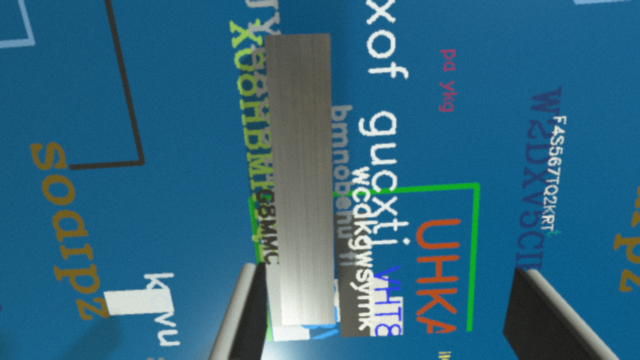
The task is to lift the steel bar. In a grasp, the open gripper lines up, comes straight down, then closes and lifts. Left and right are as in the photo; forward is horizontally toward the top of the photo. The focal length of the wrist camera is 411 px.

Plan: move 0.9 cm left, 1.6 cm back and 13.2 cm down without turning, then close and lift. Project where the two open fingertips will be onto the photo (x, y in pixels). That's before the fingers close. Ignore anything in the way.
[282, 190] and [395, 192]

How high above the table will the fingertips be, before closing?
1.2 cm

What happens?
A finger hits the steel bar on the way in.

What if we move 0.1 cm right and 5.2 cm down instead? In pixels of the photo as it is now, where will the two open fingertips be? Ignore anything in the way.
[286, 219] and [454, 223]

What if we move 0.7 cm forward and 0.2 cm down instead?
[267, 271] and [508, 277]

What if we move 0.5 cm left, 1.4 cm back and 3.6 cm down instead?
[268, 272] and [449, 276]
